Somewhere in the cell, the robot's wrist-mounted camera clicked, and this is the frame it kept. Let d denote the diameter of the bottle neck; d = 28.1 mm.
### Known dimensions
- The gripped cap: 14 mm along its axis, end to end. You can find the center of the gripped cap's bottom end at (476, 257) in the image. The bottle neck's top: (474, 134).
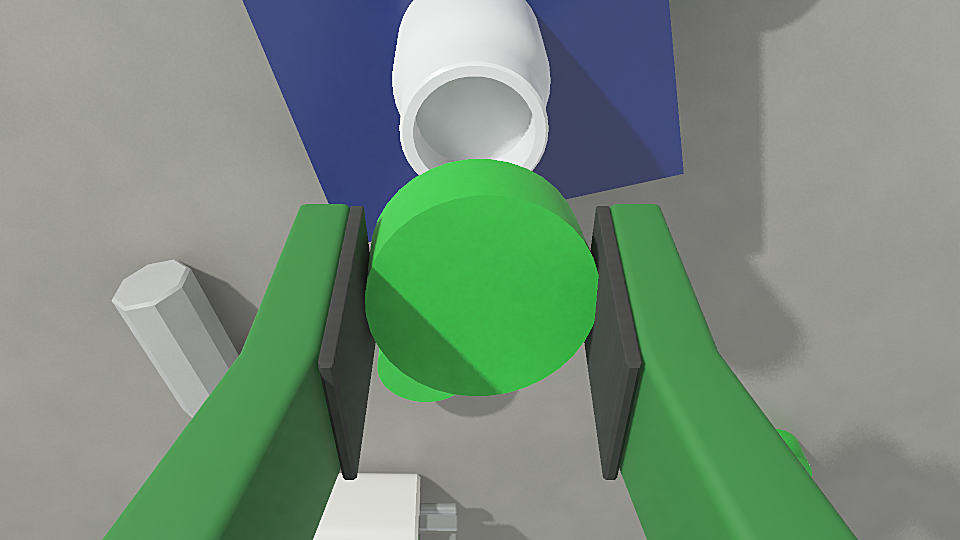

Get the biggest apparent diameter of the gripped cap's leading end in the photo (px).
211 px

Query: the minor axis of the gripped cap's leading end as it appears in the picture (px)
185 px

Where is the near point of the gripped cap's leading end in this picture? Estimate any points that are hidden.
(470, 158)

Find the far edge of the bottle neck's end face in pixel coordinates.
(477, 195)

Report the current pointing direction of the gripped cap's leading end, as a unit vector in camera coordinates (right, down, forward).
[-0.07, -0.49, 0.87]

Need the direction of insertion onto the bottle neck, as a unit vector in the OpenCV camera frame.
[-0.03, -0.60, 0.80]

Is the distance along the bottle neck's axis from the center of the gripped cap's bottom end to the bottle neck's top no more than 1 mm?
no

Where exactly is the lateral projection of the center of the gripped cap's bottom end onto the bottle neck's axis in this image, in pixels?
(479, 232)

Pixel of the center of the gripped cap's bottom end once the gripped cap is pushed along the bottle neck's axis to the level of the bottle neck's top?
(472, 156)

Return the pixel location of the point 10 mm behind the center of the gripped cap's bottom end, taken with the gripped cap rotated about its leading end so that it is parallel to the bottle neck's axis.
(478, 298)

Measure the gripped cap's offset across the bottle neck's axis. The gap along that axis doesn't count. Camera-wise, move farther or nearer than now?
Nearer

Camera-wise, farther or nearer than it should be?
Farther

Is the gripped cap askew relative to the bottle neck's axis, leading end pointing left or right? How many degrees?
left, 3°

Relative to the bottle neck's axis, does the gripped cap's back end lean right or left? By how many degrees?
right, 3°

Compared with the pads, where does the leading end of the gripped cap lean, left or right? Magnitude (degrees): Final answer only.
left, 4°

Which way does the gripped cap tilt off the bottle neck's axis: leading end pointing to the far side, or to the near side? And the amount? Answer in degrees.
far side, 7°

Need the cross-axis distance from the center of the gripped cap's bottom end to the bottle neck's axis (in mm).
4.7 mm
